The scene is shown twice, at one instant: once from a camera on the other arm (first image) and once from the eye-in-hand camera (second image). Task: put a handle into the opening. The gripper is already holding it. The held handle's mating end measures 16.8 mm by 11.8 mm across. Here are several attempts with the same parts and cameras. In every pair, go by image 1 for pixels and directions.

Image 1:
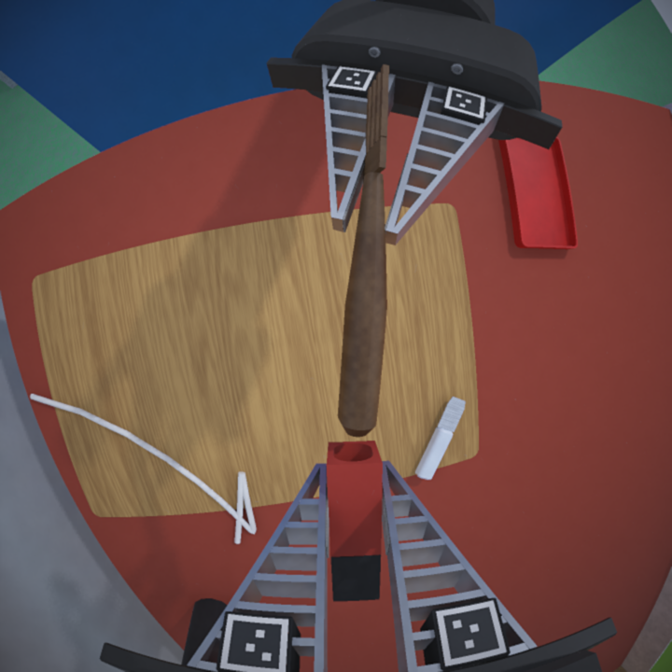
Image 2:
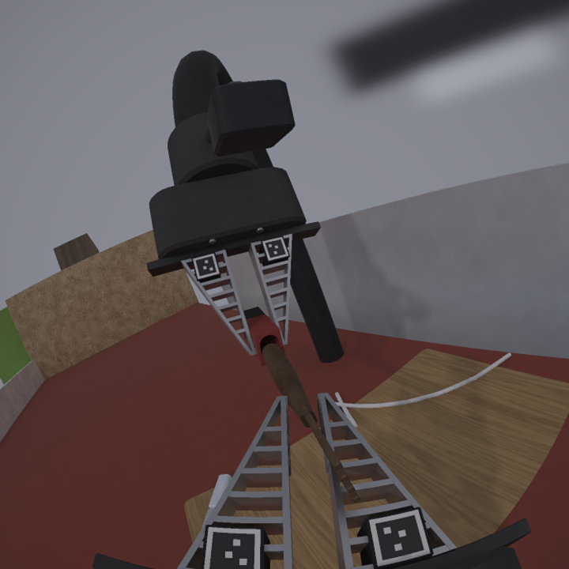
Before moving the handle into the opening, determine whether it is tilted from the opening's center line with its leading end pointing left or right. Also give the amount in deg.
Left, 5.7°

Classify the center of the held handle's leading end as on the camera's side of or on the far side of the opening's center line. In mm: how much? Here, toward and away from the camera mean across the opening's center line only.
Far side, 1.3 mm

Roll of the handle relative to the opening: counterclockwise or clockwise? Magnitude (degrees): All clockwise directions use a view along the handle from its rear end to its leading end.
Counterclockwise, 11.1°

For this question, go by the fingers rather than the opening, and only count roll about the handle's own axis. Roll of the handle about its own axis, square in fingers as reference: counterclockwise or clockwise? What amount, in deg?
Counterclockwise, 21.0°

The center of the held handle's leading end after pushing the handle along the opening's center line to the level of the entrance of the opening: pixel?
(356, 450)

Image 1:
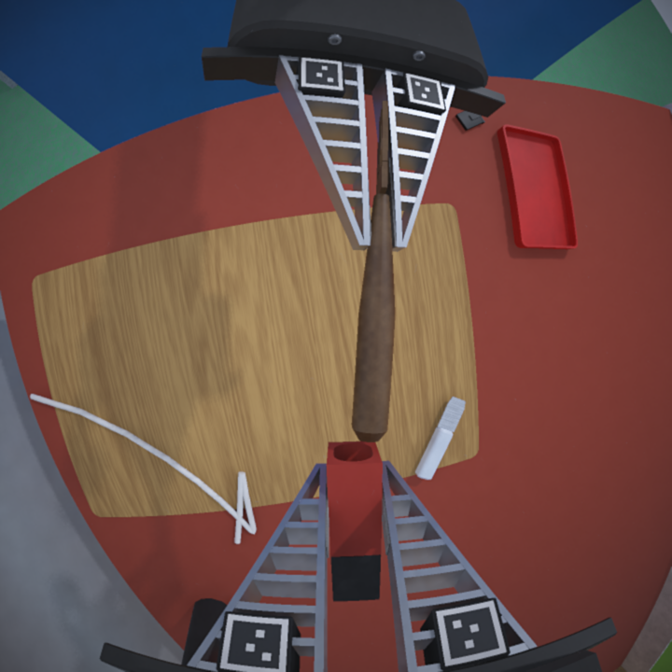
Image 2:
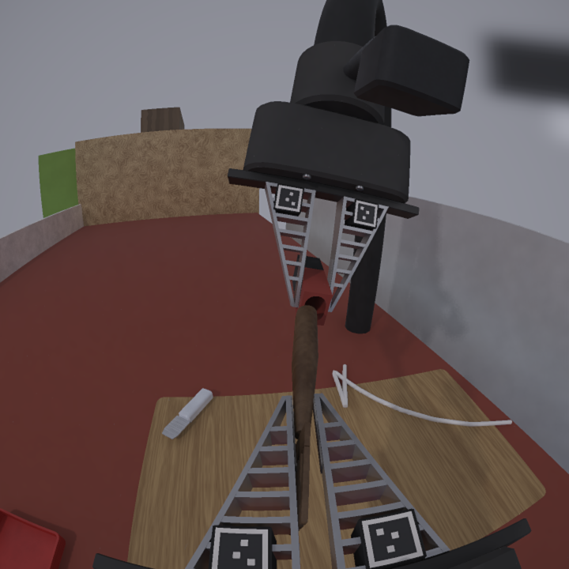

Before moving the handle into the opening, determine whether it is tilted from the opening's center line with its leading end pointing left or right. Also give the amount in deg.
Left, 5.1°

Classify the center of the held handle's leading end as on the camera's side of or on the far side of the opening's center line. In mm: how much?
Far side, 1.6 mm

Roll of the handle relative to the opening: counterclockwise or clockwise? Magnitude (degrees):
0.0°

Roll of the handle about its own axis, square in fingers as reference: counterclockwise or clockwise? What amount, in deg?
Clockwise, 13.5°

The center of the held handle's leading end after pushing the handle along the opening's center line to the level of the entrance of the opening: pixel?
(368, 449)

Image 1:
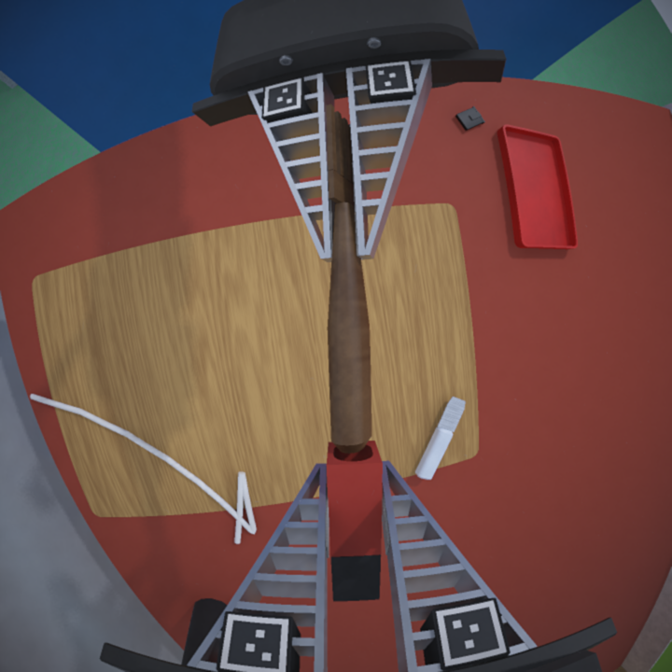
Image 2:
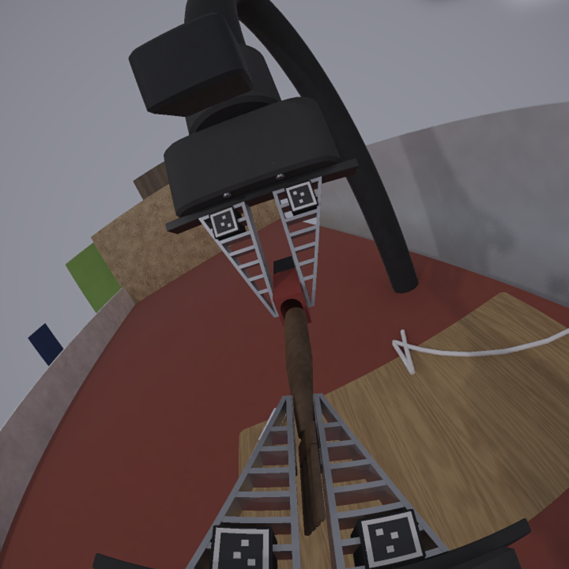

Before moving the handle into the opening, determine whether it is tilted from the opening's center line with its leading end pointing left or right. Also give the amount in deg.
0.0°

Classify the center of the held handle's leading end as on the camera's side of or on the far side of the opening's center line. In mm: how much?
Far side, 3.0 mm

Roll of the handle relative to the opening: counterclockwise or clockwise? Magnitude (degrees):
Clockwise, 28.3°

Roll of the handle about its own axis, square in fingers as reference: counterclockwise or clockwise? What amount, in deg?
Clockwise, 13.4°

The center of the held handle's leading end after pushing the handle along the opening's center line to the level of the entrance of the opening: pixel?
(352, 448)
